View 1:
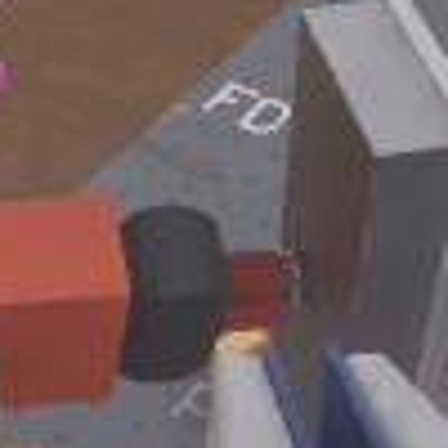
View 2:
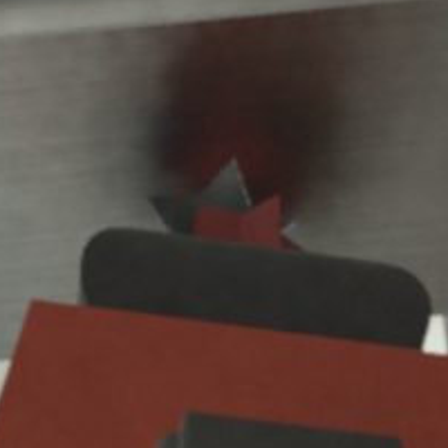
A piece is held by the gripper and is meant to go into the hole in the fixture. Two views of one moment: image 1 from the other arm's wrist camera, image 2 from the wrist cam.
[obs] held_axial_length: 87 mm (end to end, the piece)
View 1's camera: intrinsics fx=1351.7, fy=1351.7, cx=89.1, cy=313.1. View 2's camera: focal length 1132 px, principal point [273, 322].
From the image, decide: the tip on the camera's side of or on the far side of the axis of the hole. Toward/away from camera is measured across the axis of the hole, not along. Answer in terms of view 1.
Far side

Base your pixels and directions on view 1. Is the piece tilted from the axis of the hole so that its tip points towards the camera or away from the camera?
Away

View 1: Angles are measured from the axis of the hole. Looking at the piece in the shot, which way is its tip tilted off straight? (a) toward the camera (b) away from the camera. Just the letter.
b

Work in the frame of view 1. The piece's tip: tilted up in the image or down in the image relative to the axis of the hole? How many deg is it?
4 degrees down

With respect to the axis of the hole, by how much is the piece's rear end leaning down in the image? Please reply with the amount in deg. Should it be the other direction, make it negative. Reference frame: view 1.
-4

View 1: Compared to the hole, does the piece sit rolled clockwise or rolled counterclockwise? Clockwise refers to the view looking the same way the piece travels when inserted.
Clockwise
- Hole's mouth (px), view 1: [303, 271]
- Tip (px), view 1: [283, 287]
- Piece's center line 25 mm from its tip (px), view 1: [172, 296]
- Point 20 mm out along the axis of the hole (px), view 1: [213, 284]
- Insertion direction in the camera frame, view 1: [0.98, -0.15, 0.10]
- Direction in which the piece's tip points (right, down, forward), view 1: [0.99, -0.08, 0.14]
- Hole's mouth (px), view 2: [216, 231]
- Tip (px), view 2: [248, 242]
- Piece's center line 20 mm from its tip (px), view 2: [245, 327]
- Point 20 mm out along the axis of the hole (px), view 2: [221, 308]
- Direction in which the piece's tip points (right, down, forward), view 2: [0.00, -0.55, 0.83]
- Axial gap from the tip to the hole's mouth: 4 mm
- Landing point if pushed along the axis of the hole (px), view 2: [246, 227]
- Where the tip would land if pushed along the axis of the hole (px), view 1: [301, 284]
